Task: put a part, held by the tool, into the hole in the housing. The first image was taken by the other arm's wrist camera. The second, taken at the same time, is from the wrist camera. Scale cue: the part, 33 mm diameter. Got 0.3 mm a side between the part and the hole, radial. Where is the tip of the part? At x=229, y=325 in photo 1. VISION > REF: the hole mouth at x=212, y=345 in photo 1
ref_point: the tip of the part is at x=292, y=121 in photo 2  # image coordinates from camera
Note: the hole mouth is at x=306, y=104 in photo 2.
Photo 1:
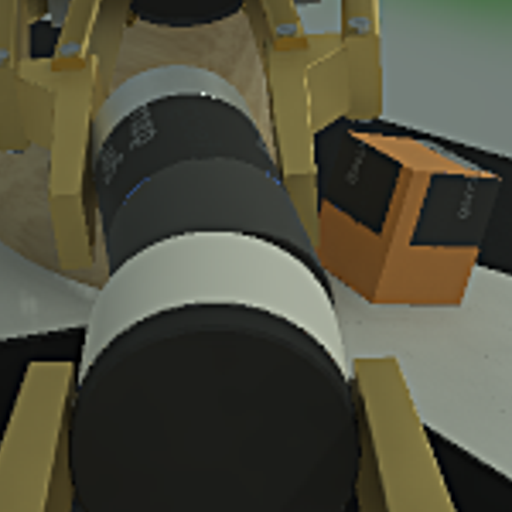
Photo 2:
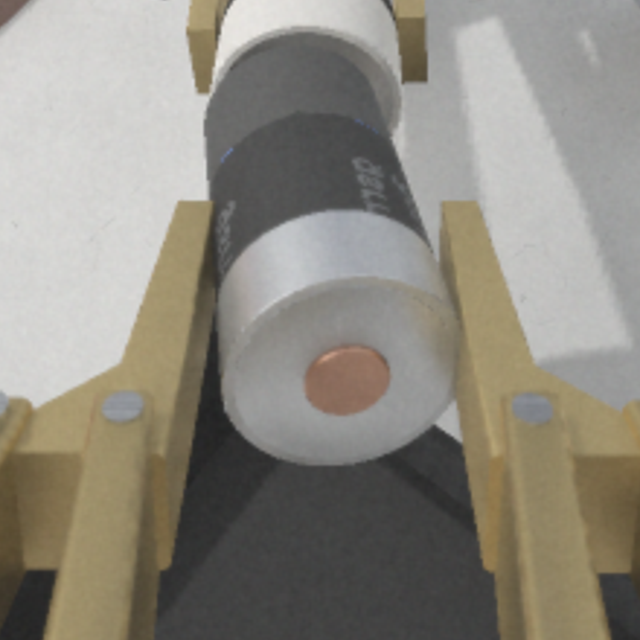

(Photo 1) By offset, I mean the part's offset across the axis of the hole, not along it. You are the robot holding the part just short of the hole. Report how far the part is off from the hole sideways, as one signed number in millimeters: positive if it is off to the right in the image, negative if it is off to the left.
+2.5 mm
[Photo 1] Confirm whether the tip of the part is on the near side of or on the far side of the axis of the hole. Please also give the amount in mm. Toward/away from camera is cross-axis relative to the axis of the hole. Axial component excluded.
near side, 0.1 mm
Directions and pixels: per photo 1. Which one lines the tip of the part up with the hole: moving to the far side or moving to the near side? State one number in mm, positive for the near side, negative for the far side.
-0.1
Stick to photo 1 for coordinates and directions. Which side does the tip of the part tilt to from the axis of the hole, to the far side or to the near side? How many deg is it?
far side, 6 degrees
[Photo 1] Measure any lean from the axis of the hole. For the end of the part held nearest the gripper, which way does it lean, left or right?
left
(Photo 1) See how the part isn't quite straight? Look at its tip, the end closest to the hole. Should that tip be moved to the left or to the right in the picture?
Left
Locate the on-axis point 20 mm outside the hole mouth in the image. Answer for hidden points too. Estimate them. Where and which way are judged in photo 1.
x=211, y=278
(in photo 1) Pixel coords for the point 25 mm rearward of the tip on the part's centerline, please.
x=202, y=237
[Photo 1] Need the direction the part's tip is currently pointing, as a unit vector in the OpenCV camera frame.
[0.17, 0.36, -0.92]
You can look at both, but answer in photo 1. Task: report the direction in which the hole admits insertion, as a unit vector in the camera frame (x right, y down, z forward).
[0.00, 0.27, -0.96]
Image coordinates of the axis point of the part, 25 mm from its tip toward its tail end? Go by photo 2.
x=309, y=205
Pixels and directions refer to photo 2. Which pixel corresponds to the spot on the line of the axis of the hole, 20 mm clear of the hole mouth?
x=303, y=177
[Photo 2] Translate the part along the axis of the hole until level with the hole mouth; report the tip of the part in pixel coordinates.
x=293, y=104
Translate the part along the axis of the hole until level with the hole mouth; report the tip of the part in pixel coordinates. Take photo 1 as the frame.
x=230, y=344
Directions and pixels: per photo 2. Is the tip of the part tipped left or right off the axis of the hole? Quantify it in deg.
left, 9 degrees
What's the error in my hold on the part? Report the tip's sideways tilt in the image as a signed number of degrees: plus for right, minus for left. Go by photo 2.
-9°
